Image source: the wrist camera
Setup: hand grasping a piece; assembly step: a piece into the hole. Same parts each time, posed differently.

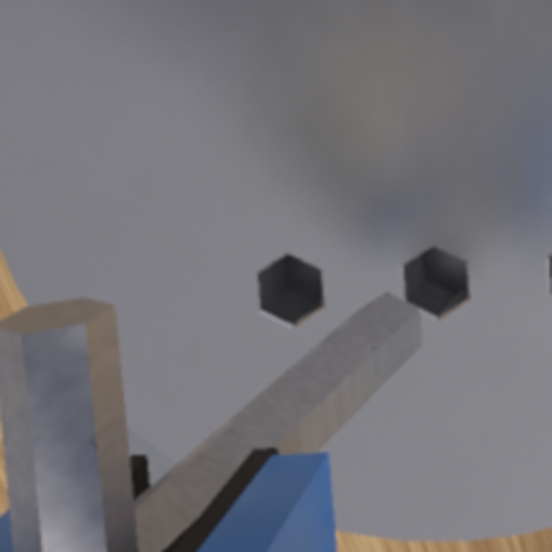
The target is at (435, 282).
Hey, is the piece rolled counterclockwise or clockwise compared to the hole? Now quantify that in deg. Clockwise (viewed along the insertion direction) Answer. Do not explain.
0.0 degrees
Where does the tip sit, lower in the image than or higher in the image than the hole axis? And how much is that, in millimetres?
Lower, 1.4 mm
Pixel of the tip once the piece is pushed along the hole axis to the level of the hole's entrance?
(416, 296)
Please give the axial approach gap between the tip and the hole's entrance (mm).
10.3 mm

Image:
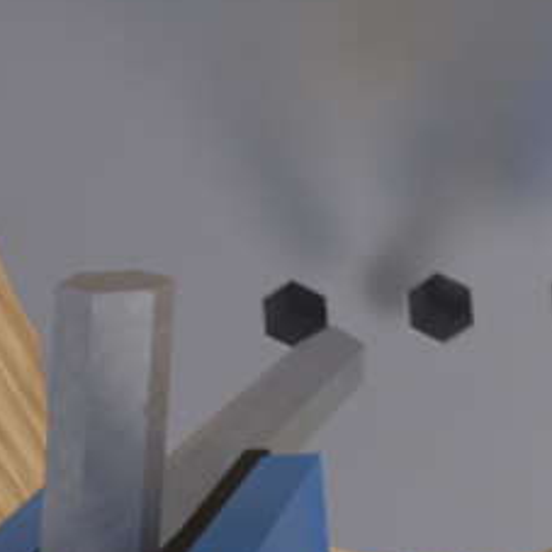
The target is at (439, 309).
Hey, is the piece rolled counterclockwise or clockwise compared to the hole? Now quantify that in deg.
Clockwise, 6.5 degrees
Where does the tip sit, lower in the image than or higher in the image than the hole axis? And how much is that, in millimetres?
Lower, 1.5 mm
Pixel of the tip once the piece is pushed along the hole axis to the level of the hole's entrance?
(362, 323)
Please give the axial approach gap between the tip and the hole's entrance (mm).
10.8 mm
